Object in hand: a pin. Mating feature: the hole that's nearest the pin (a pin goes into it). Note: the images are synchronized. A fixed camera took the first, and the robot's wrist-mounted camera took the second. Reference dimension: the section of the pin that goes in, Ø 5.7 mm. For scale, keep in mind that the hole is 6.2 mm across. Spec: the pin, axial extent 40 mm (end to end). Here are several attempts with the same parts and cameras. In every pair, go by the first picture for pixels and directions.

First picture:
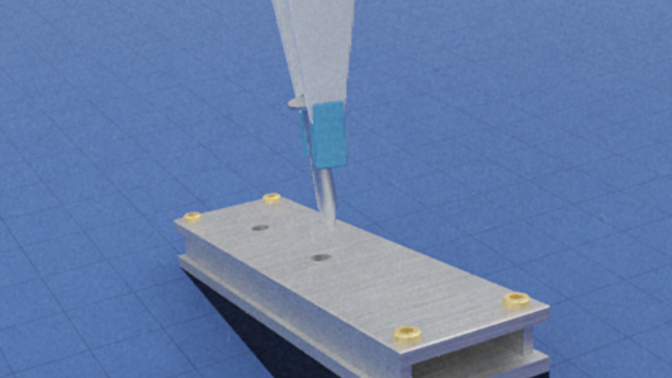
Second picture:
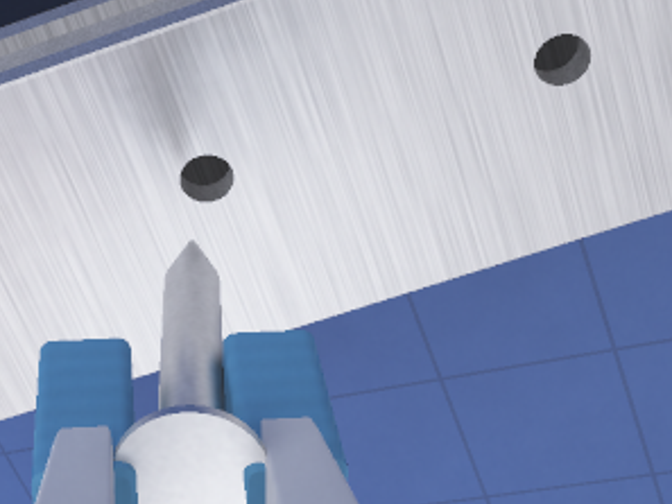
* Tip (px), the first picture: [332, 233]
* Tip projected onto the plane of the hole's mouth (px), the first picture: [334, 258]

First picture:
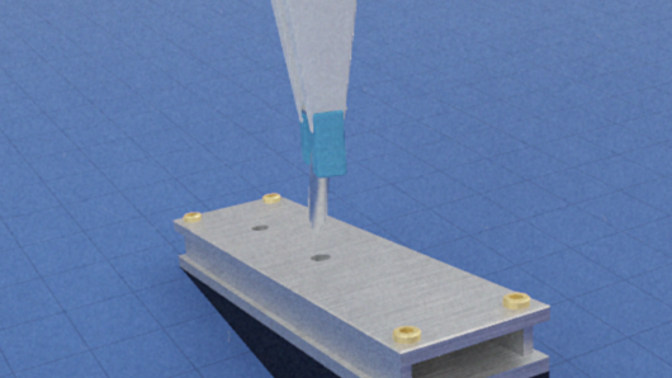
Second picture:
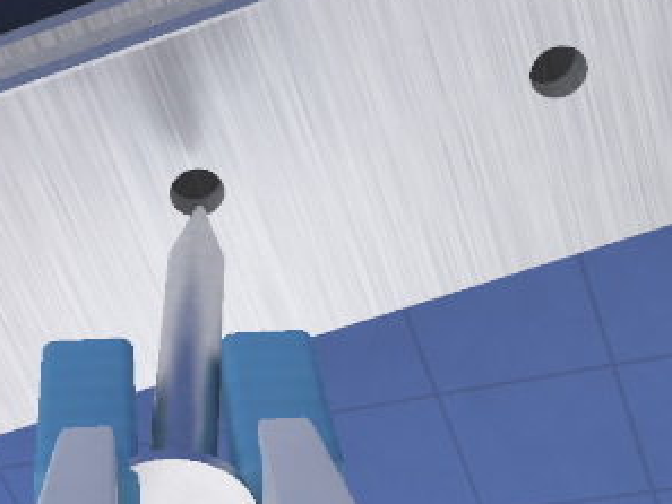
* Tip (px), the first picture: [315, 241]
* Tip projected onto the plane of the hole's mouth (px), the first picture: [317, 258]

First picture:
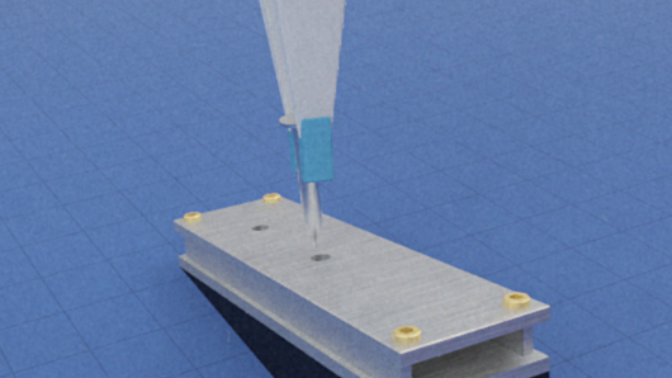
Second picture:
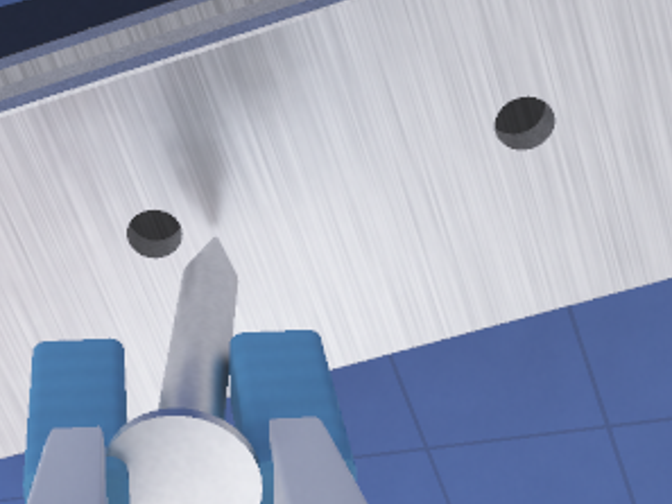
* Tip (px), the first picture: [315, 246]
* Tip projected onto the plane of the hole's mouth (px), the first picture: [316, 250]

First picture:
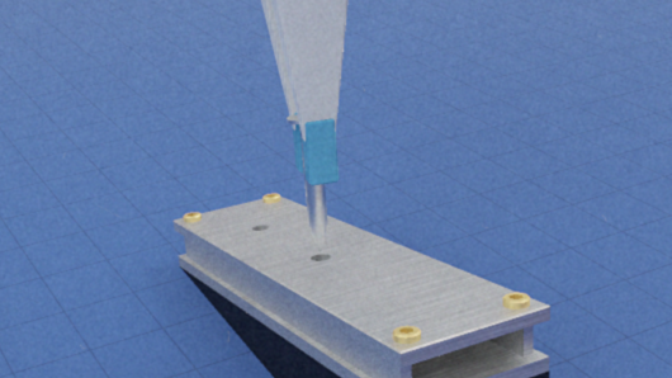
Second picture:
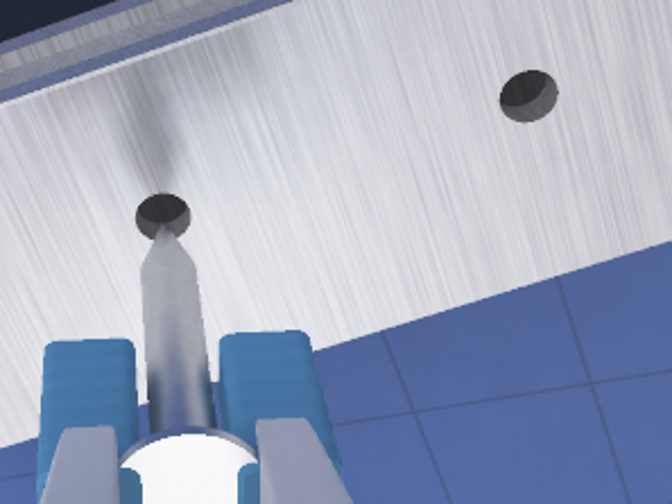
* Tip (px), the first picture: [320, 251]
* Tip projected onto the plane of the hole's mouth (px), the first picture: [320, 257]

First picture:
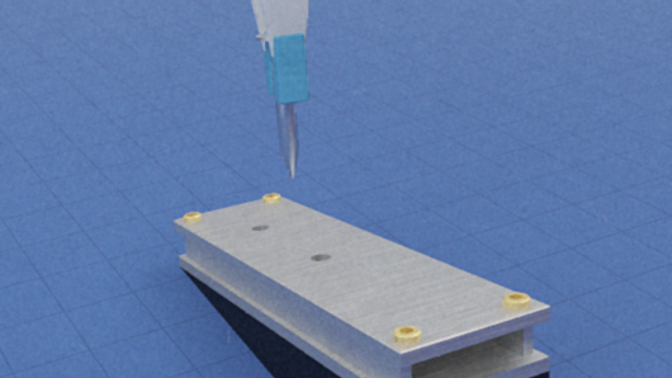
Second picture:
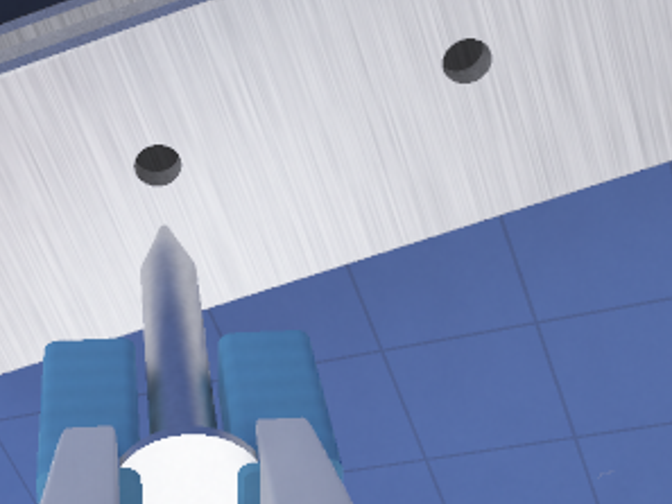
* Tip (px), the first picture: [292, 177]
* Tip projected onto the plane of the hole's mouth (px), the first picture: [299, 261]
